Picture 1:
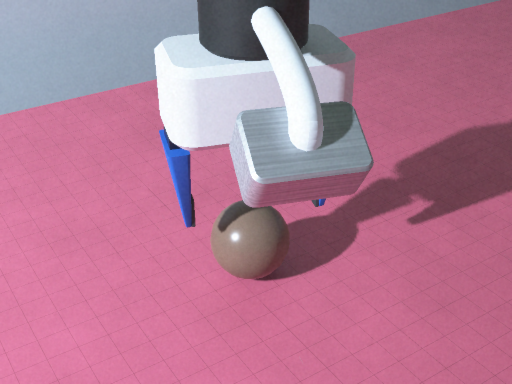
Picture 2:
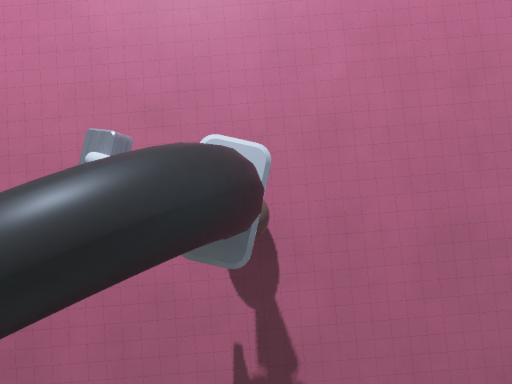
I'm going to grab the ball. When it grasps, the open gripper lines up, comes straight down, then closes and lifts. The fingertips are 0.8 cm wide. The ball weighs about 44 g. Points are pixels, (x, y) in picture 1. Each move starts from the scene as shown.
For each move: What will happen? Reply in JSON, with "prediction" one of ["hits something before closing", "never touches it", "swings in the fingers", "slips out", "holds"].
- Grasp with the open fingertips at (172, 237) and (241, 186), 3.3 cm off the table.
{"prediction": "never touches it"}
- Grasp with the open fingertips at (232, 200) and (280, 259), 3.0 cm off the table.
{"prediction": "holds"}
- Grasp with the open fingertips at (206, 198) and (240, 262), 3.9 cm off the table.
{"prediction": "slips out"}
